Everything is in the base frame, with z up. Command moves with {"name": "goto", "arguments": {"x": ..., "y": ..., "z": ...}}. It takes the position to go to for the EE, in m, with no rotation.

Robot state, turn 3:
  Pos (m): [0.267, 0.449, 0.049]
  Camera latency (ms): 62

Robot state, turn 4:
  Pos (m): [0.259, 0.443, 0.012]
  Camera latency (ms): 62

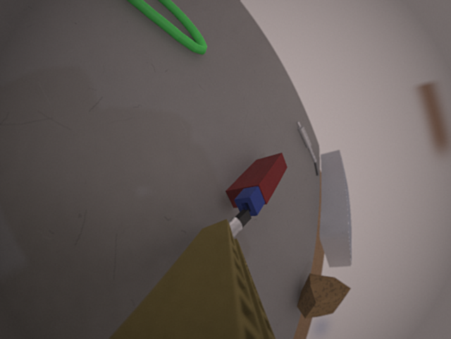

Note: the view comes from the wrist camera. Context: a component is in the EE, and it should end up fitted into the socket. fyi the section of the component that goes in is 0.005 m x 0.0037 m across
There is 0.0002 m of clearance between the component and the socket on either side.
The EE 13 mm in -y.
{"name": "goto", "arguments": {"x": 0.259, "y": 0.430, "z": 0.012}}
